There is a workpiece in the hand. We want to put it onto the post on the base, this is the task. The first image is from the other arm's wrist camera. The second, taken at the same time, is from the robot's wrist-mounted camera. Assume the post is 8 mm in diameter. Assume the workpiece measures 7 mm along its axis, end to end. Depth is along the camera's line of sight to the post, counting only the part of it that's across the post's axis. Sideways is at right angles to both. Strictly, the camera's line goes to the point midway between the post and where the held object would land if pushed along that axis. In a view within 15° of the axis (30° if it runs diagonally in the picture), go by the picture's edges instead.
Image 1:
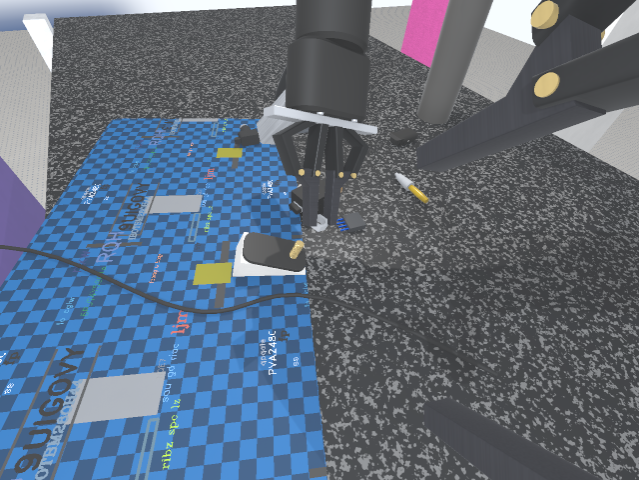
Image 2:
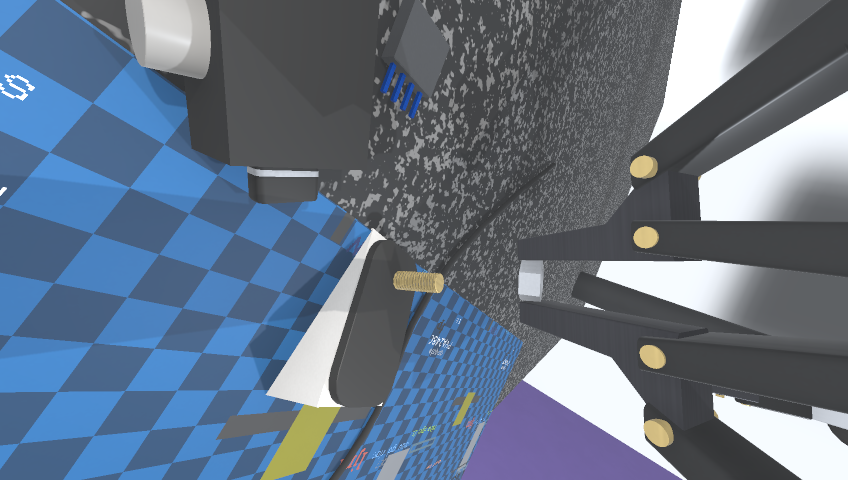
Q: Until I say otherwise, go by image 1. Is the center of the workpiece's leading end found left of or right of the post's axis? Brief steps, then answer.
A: Leading end at [317, 225], post at [300, 243]
Gap along the axis ≈ 29.7 mm
Pushed straight on, it lands at [304, 246]
Its miss has a component of 5.5 px right
Scale that way ≈ 1.08 px/mm
Offset = 5.5 / 1.08 = 5.1 mm
Final answer: Right
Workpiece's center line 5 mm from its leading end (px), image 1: [319, 221]
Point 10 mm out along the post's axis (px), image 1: [304, 236]
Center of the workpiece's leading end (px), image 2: [521, 279]
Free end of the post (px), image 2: [440, 283]
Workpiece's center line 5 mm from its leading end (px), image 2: [536, 281]
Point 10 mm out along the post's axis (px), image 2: [464, 285]
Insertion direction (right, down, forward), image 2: [-0.88, 0.00, 0.47]
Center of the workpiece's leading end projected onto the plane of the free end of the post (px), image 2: [444, 274]

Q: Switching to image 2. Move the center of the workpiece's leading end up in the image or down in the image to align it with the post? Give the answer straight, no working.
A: Down
